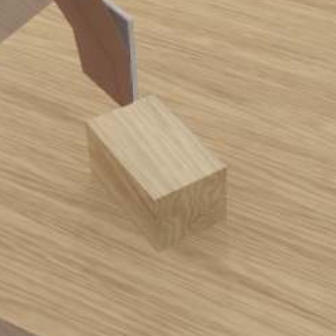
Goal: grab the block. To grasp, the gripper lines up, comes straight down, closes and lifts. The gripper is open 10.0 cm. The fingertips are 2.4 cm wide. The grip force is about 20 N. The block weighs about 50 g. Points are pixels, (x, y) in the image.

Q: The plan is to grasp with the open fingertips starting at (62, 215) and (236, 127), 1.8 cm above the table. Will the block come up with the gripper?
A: Yes
